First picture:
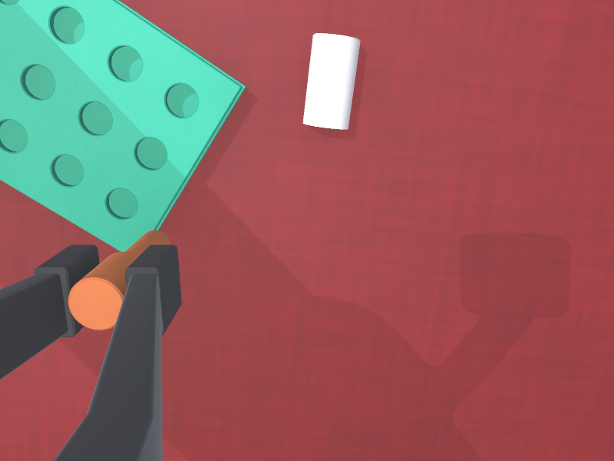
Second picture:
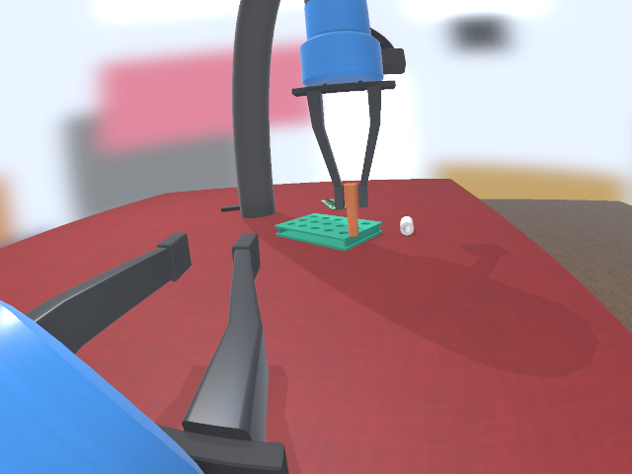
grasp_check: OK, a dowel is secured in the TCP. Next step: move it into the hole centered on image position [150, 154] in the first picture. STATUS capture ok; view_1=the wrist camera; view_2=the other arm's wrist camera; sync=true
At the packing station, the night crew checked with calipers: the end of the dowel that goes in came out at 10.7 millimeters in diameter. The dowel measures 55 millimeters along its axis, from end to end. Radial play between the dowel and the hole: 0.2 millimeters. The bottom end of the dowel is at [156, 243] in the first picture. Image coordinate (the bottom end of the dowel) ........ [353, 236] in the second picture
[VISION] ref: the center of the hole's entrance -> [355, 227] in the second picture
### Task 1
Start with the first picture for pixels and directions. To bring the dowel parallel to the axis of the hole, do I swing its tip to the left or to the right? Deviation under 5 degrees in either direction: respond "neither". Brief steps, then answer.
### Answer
Tip at [156, 243]
50 mm back along its center line: [103, 297]
If it were straight, that would be at [104, 297]
The difference has a component of 0.3 px to the left
At about 3.67 px/mm, that's 0.3 / 3.67 = 0.1 mm
Its tail end leans asin(0.1 / 50) = 0° that way
Final answer: neither

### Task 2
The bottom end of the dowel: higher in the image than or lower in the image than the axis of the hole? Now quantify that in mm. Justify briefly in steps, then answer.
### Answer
Tip at [156, 243], hole at [150, 154]
Gap along the axis ≈ 0.2 mm
Pushed straight in, it lands at [157, 243]
Its miss has a component of 89.3 px toward the bottom of the picture
Scale that way ≈ 2.75 px/mm
Offset = 89.3 / 2.75 = 32.5 mm
Final answer: lower, 32.5 mm
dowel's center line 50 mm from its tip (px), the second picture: [351, 188]
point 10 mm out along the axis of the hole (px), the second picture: [354, 219]
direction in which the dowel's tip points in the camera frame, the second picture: [0.08, 0.96, 0.25]
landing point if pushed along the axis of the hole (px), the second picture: [353, 236]

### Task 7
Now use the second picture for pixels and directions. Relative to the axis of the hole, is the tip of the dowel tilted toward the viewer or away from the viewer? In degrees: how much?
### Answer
0 degrees
